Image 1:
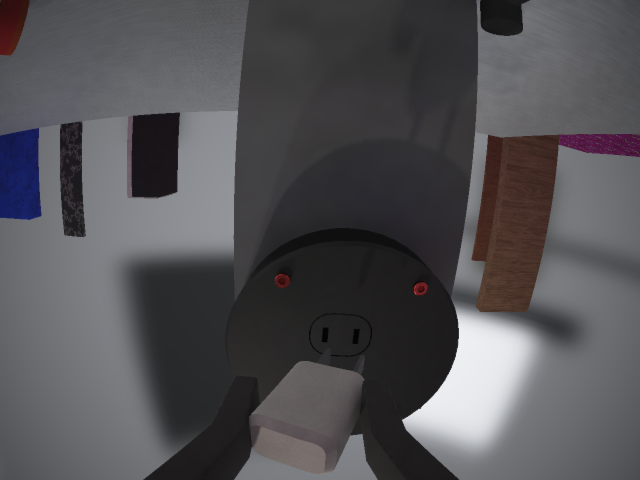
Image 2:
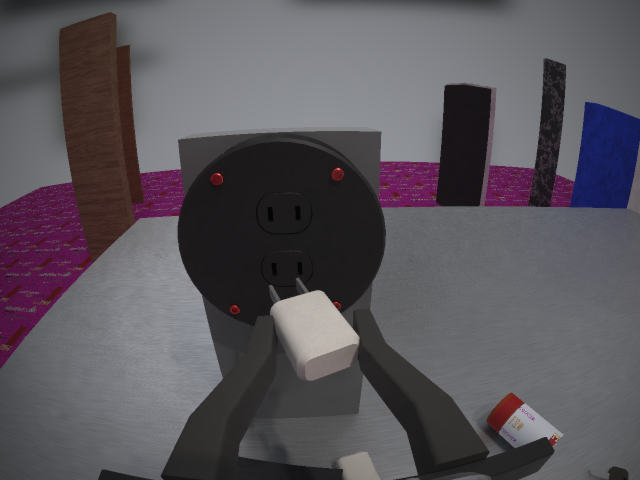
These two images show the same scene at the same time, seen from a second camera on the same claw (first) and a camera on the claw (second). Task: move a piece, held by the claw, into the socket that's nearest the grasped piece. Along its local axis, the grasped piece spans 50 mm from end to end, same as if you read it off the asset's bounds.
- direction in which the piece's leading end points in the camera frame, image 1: [0.35, -0.16, 0.92]

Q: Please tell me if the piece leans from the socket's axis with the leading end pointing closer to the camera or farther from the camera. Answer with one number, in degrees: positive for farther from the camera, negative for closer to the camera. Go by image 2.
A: -1
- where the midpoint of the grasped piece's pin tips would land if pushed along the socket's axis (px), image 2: x=284, y=269

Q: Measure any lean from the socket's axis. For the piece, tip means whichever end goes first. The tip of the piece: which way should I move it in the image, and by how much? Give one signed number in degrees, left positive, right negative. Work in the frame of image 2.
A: -20°

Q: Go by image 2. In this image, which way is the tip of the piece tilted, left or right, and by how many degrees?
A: Left, 20 degrees
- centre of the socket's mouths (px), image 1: x=340, y=335
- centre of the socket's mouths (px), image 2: x=287, y=269
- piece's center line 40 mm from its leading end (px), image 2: x=320, y=344
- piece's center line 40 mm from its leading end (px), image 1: x=301, y=427

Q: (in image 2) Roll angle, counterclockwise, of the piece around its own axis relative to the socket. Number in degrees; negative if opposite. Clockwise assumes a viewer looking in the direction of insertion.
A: 2
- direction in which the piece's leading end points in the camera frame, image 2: [-0.41, -0.41, 0.81]
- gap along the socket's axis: 16.4 mm
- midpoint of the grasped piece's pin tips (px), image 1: x=345, y=358

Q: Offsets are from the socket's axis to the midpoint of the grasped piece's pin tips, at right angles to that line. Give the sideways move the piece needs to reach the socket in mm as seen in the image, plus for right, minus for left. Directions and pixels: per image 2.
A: +1.1 mm

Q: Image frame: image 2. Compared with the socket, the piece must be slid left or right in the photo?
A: Right
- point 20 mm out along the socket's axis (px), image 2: x=286, y=291
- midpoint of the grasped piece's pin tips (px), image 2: x=284, y=286
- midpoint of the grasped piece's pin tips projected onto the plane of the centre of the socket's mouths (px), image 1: x=343, y=335
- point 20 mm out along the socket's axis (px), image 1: x=343, y=364

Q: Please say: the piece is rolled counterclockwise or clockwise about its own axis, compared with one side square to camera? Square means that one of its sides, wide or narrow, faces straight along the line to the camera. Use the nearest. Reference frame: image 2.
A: clockwise
